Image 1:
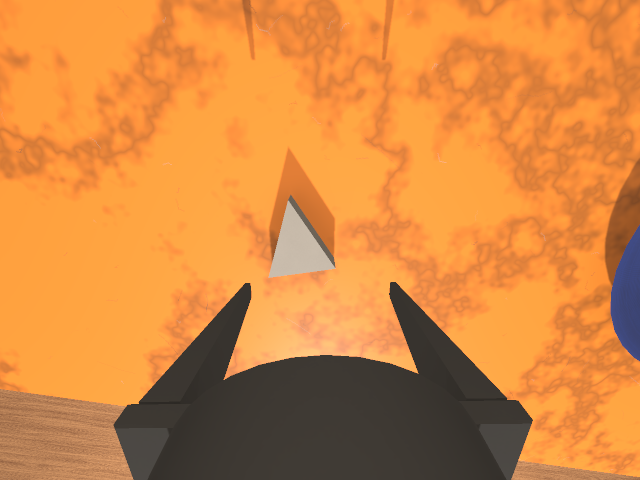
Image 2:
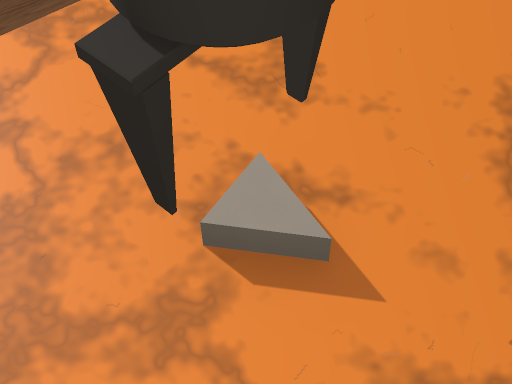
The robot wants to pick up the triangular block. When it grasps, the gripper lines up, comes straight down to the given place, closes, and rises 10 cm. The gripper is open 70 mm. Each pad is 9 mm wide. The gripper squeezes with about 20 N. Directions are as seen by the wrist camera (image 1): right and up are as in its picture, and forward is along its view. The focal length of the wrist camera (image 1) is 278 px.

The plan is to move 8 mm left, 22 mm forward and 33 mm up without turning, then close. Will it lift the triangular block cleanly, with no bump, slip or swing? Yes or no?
No
